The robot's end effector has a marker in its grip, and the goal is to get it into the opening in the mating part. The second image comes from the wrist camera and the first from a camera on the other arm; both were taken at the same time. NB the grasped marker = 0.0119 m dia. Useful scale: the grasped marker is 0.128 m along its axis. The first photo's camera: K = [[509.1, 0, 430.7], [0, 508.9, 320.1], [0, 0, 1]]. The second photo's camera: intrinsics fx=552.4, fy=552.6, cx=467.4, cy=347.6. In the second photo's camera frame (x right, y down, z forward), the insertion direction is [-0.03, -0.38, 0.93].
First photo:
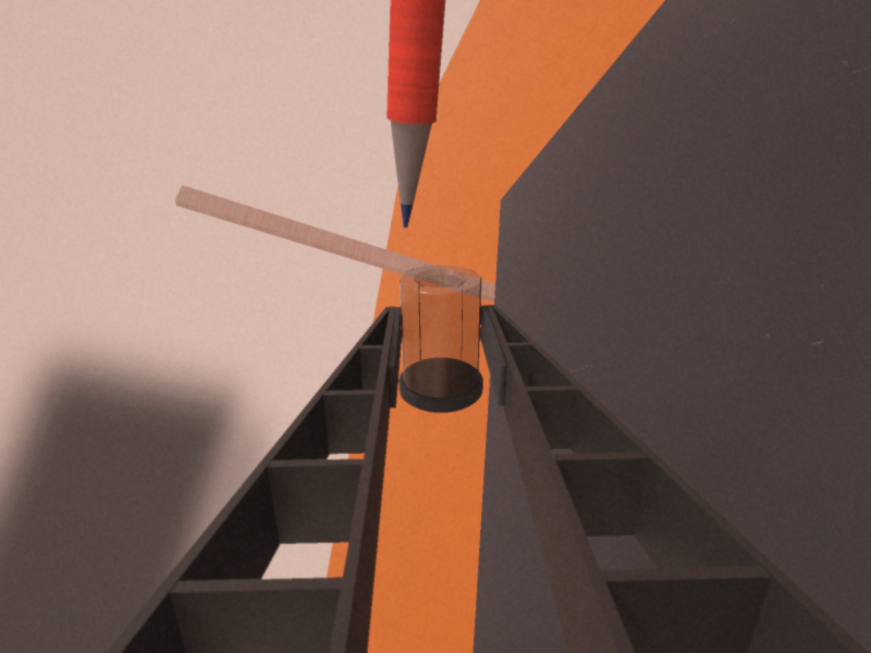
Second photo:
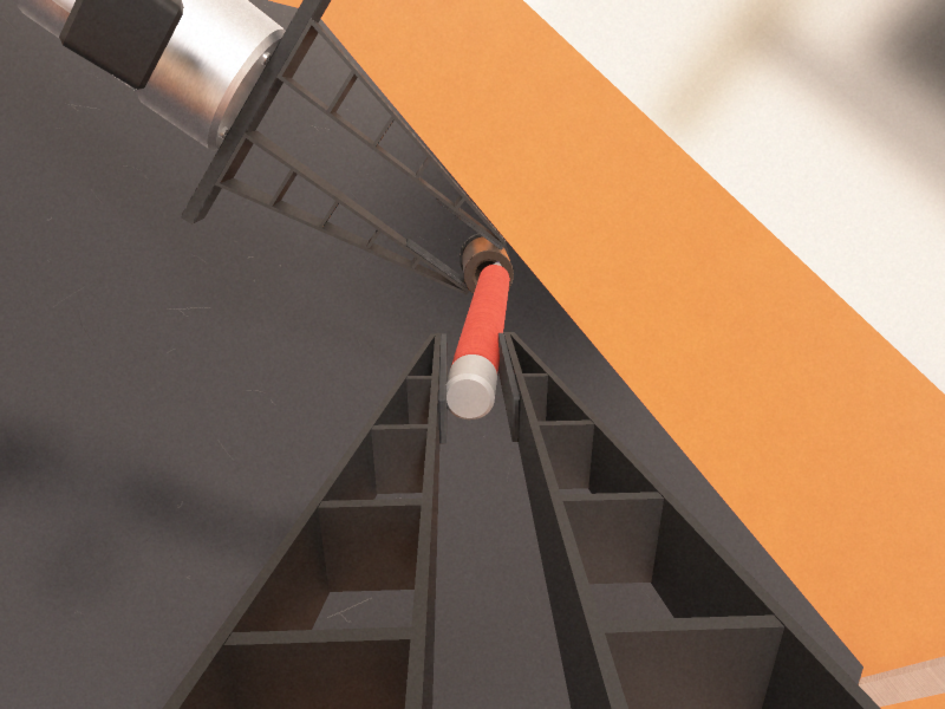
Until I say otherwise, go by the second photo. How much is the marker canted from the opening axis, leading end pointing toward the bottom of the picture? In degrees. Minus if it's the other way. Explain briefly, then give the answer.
Leading end at (498, 262)
50 mm back along its center line: (490, 296)
If it were straight, that would be at (509, 295)
The difference has a component of 1.2 px toward the bottom of the picture
At about 2.71 px/mm, that's 1.2 / 2.71 = 0.4 mm
Its back end leans asin(0.4 / 50) = 0° that way
So: 0
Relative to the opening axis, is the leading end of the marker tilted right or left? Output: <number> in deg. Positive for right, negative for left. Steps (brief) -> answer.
Leading end at (498, 262)
50 mm back along its center line: (490, 296)
If it were straight, that would be at (509, 295)
The difference has a component of 18.7 px left
At about 2.81 px/mm, that's 18.7 / 2.81 = 6.7 mm
Its back end leans asin(6.7 / 50) = 8° that way, so its leading end points right
So: 8
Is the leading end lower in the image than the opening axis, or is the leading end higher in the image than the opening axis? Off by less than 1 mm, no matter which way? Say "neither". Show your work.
Leading end at (498, 262), opening at (488, 275)
Gap along the axis ≈ 15.8 mm
Pushed straight in, it lands at (495, 254)
Its miss has a component of 20.2 px toward the top of the picture
Scale that way ≈ 2.1 px/mm
Offset = 20.2 / 2.1 = 9.6 mm
So: Higher
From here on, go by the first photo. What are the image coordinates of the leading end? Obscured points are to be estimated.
(405, 227)
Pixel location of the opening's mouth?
(440, 277)
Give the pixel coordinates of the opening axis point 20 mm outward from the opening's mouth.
(440, 208)
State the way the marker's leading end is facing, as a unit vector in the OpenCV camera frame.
[-0.08, 0.86, 0.51]
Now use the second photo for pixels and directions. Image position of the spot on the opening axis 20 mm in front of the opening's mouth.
(491, 286)
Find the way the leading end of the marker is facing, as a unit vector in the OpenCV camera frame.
[0.10, -0.38, 0.92]
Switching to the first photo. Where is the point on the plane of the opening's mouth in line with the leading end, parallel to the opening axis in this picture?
(407, 282)
